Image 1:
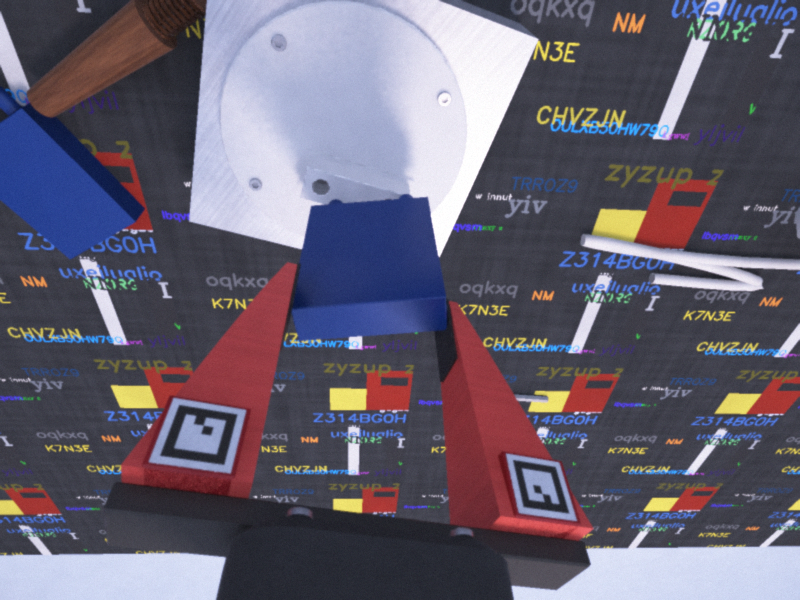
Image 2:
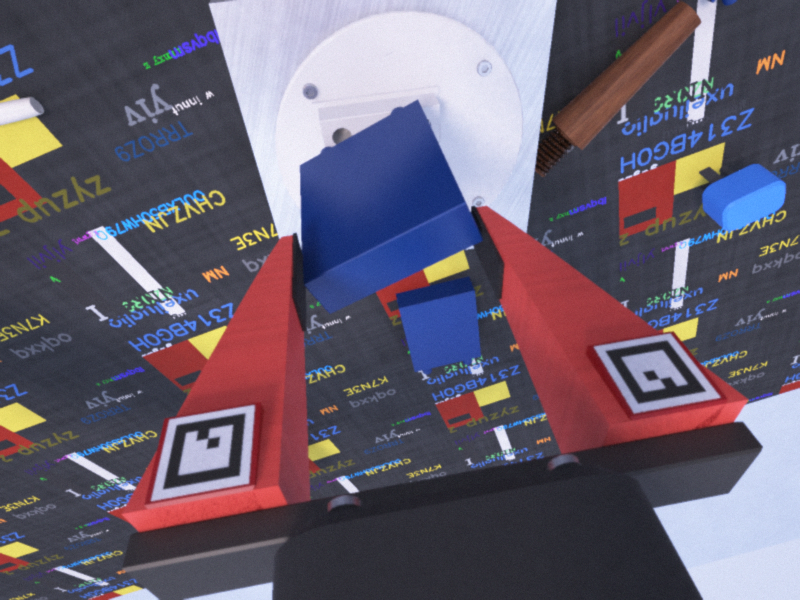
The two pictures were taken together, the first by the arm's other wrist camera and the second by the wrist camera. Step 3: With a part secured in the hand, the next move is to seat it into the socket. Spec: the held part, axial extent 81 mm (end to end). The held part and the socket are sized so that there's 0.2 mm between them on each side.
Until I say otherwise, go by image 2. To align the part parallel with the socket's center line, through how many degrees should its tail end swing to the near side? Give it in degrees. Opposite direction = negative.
0

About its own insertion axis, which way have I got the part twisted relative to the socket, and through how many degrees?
Counterclockwise, through 22 degrees.

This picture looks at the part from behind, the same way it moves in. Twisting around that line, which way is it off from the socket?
Counterclockwise.

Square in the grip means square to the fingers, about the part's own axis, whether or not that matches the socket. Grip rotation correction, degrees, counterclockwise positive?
-22°

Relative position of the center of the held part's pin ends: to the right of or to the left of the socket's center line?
left

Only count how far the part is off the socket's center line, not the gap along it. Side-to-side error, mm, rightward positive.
-7 mm

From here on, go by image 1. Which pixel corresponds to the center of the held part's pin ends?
(371, 203)

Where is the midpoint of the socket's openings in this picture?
(355, 197)

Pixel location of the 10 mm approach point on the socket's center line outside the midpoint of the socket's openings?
(354, 207)

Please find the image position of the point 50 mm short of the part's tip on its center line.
(370, 266)

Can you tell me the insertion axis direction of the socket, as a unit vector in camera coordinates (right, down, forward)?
[-0.04, -0.63, 0.78]

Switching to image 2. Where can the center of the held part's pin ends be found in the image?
(363, 135)

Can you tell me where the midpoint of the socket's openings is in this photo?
(382, 132)

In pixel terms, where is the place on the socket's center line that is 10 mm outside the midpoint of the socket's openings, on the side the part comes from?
(385, 143)

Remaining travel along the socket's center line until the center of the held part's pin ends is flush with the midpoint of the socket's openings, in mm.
1 mm

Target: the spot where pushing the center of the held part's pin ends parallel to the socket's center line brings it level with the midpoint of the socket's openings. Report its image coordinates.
(363, 134)

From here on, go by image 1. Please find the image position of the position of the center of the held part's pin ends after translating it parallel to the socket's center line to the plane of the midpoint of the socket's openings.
(371, 202)
